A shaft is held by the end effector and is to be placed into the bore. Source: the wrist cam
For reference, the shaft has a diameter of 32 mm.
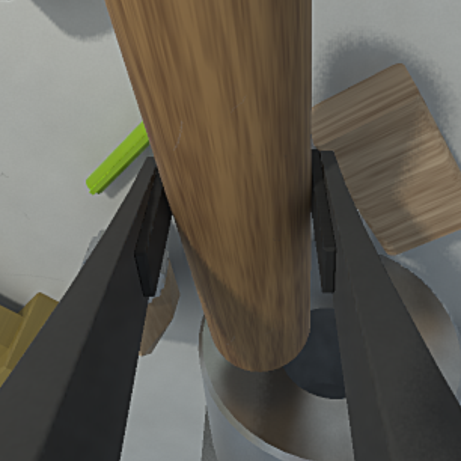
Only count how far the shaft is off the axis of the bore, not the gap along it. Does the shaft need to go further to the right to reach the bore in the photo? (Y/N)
Y
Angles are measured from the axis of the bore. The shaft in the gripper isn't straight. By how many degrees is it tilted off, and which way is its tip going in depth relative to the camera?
15°, tip away from the camera
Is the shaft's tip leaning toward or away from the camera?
It's leaning away from the camera.
